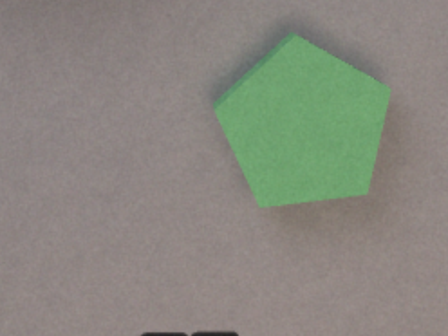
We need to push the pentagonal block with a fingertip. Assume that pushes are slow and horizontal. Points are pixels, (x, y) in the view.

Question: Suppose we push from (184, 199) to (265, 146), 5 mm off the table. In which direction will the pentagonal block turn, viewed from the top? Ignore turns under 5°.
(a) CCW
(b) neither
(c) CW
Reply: b
